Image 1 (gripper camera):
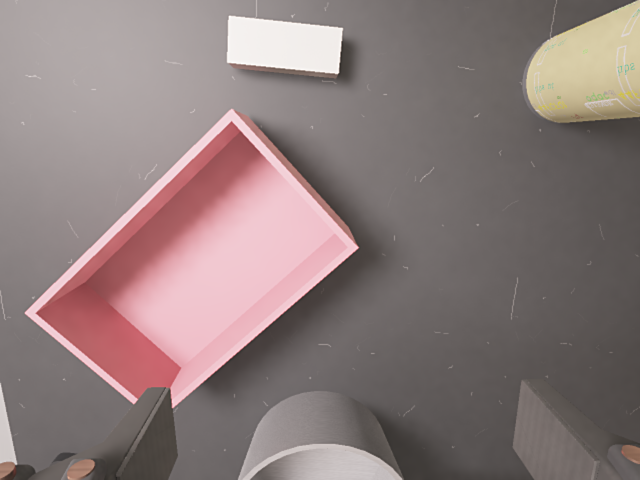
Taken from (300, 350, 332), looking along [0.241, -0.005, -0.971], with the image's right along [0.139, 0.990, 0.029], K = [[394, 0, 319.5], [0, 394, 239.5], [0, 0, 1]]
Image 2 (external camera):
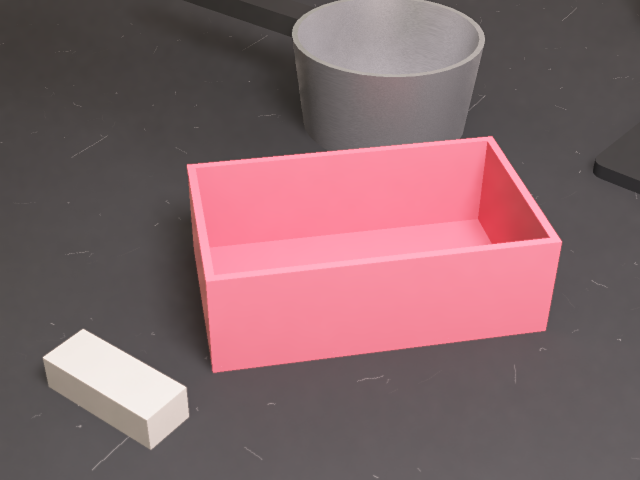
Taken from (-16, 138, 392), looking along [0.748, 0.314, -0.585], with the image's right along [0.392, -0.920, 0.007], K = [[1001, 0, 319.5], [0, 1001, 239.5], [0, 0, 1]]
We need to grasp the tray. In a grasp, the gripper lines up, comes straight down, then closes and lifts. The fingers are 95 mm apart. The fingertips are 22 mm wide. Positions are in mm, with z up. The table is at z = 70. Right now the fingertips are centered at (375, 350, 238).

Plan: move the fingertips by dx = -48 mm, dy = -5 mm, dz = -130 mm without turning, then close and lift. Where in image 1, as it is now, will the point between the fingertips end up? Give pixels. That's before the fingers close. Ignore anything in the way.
(306, 192)

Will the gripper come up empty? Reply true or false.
false

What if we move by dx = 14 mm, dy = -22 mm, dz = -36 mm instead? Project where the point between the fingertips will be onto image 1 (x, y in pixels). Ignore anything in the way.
(284, 392)

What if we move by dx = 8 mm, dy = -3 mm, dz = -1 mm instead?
(340, 440)

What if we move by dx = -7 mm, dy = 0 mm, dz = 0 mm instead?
(344, 397)
